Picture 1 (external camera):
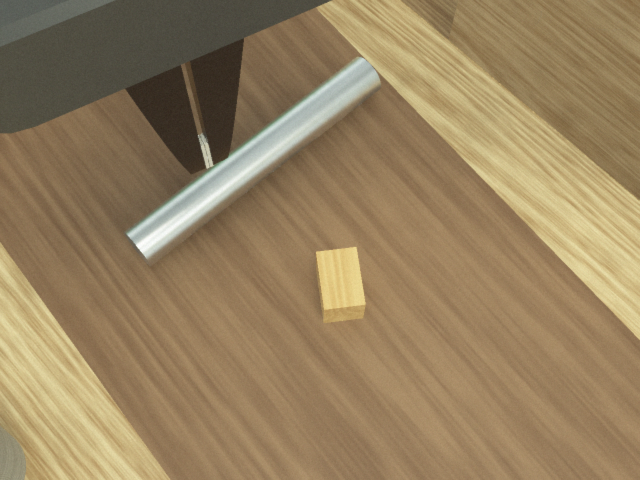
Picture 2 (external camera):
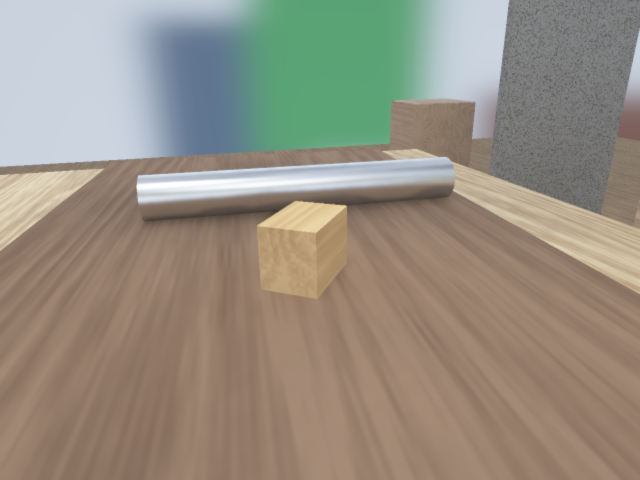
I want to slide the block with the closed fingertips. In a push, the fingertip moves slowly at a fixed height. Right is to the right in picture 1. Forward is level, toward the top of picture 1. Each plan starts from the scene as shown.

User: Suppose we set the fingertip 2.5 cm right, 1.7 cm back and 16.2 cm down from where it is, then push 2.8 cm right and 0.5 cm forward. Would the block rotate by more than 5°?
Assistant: Yes

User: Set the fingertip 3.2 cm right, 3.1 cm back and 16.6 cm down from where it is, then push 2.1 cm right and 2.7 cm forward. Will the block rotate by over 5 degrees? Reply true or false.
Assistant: true

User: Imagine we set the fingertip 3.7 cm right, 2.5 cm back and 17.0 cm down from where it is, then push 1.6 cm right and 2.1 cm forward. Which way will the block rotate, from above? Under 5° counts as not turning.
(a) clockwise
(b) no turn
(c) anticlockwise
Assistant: c

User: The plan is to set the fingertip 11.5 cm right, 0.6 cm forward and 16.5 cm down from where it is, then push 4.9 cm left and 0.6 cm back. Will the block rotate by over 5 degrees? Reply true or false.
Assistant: true

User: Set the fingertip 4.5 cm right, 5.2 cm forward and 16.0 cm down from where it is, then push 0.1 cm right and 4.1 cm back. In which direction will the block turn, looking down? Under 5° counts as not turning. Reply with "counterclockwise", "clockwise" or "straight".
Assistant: counterclockwise
